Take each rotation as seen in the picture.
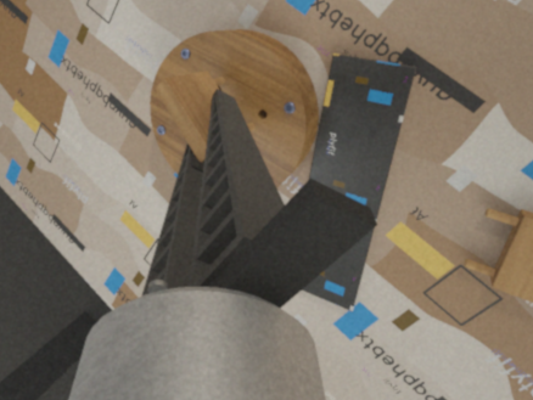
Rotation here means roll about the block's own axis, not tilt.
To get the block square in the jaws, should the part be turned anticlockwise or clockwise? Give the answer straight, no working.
Anticlockwise
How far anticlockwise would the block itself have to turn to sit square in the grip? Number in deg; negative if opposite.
+14.8
